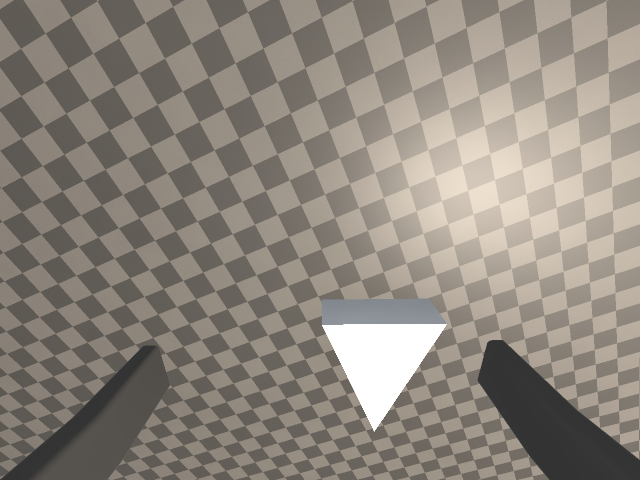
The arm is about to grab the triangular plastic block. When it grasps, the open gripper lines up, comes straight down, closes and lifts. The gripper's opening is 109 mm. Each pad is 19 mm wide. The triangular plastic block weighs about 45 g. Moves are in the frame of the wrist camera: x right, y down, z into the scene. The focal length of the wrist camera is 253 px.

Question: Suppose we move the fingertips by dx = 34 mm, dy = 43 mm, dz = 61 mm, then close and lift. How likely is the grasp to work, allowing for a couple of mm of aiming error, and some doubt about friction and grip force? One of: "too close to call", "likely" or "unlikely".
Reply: likely

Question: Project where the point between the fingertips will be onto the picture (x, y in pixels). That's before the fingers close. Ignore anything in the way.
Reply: (380, 386)

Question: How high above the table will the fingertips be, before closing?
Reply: 13 mm
